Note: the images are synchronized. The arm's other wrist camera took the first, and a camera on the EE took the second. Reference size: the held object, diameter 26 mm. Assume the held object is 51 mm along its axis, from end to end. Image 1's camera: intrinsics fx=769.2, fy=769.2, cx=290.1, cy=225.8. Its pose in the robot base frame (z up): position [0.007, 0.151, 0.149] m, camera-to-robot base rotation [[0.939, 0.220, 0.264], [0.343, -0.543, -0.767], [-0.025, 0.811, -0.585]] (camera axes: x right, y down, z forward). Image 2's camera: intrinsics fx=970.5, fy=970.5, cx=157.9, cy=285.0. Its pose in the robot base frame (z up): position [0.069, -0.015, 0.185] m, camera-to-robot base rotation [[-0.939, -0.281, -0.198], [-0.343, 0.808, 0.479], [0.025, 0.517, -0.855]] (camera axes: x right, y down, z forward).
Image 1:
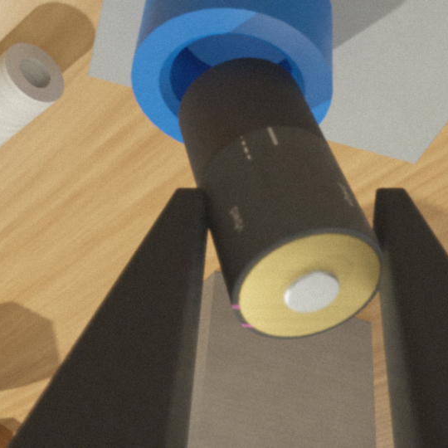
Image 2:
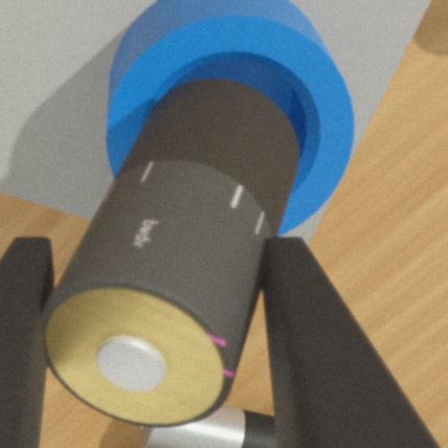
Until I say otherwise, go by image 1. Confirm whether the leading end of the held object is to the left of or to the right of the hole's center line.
right
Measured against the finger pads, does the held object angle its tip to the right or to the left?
left
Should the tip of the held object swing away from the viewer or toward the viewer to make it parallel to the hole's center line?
toward
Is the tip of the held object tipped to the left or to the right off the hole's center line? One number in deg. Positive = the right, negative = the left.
-16
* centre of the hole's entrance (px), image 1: (232,90)
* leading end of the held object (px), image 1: (240,112)
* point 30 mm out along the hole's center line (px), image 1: (221,204)
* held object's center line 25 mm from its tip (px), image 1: (271,189)
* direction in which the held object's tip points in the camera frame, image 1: [-0.27, -0.67, 0.69]
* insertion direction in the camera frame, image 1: [0.03, -0.81, 0.58]
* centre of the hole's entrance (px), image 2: (230,139)
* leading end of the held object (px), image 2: (221,148)
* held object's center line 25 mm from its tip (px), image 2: (182,240)
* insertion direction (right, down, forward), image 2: [-0.03, -0.52, 0.86]
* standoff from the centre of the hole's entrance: 5.5 mm
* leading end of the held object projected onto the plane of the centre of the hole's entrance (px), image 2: (218,135)
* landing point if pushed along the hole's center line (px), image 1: (242,93)
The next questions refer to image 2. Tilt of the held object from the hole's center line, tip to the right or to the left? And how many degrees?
right, 19 deg
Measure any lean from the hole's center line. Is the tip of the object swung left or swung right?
It's swung right.
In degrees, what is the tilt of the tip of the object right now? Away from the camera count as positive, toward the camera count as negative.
-6°
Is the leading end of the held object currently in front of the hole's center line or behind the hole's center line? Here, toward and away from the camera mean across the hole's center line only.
in front
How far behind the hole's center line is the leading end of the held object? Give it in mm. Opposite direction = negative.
-1.2
